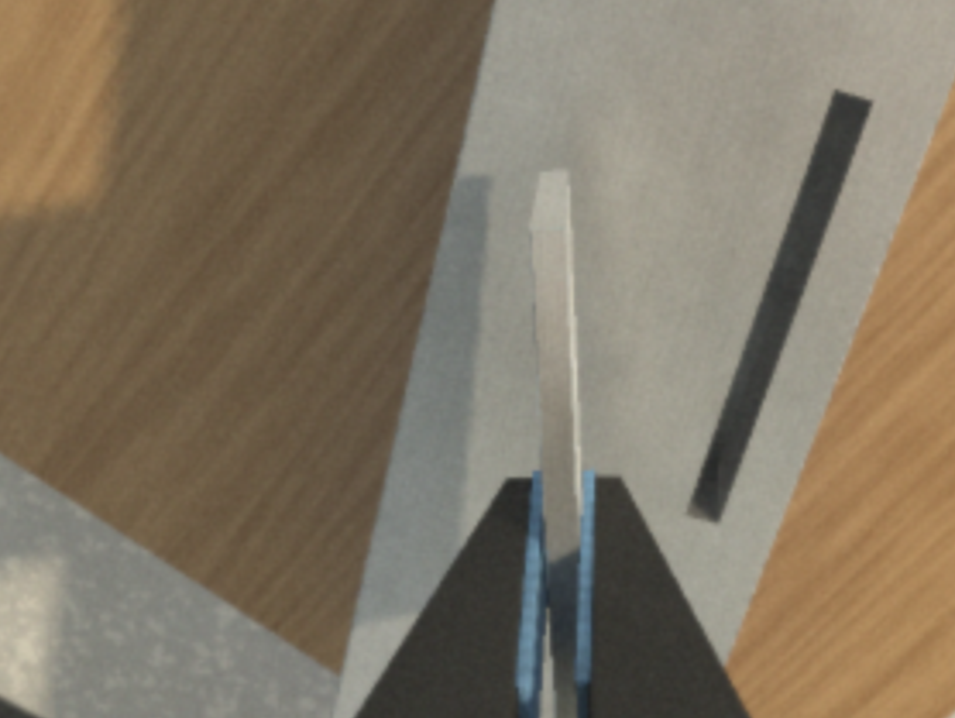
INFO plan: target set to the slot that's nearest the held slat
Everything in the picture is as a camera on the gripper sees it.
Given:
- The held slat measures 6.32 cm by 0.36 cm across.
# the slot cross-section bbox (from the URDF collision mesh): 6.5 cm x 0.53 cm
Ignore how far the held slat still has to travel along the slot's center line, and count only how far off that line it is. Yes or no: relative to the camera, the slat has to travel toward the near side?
Yes
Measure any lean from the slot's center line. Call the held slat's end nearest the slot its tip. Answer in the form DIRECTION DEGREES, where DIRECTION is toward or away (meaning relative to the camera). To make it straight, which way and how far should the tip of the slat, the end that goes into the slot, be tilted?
toward 9.3
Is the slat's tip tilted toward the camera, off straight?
No.
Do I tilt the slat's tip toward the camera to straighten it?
Yes.
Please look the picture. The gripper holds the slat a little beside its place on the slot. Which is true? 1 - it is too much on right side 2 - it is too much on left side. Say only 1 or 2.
2
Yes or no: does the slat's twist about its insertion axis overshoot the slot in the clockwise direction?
No
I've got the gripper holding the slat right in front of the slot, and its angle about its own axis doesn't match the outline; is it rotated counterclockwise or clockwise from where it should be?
It's rotated 17.6° counterclockwise from where it should be.
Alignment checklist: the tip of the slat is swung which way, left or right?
left
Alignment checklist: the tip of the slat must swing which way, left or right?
right
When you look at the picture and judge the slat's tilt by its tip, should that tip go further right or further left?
The tip should go further right.
